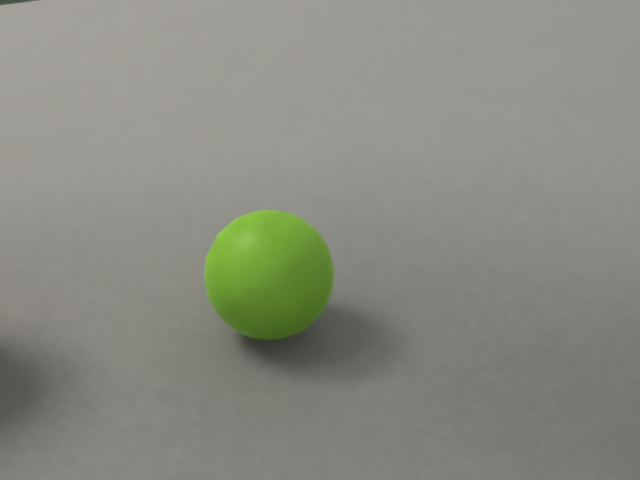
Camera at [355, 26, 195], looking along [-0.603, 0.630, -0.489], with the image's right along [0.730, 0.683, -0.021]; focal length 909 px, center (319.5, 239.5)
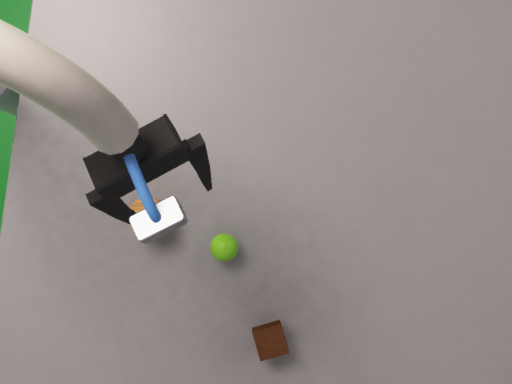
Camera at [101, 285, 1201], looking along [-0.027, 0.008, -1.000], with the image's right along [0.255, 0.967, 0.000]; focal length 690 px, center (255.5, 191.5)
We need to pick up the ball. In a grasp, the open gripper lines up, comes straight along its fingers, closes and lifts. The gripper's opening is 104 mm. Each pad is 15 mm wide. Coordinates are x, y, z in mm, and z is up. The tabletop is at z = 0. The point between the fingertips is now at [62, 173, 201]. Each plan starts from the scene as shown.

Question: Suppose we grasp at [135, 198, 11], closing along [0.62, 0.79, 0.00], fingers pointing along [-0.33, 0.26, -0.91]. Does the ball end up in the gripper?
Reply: Yes.

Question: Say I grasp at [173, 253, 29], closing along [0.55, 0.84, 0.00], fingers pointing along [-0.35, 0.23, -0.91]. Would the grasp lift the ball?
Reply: No

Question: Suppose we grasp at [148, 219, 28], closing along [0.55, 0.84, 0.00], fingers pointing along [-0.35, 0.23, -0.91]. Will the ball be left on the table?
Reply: No

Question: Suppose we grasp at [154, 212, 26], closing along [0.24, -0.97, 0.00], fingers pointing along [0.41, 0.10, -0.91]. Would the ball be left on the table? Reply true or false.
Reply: false
